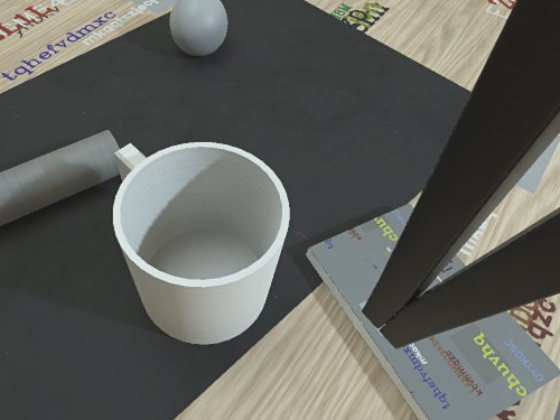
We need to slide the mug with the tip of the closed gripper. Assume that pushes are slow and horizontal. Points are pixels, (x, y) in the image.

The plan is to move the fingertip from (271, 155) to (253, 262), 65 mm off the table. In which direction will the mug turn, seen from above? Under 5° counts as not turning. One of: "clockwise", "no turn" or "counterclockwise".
clockwise
